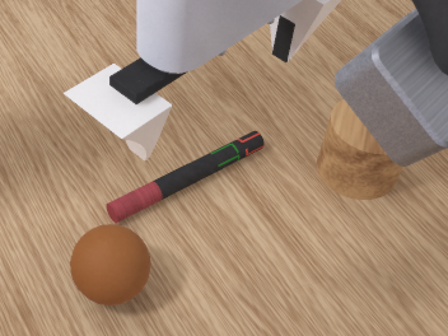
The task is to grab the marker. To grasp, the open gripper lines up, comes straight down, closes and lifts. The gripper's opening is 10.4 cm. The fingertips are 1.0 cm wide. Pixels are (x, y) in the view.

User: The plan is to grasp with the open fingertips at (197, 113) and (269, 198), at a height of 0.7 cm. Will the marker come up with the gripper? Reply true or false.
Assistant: true
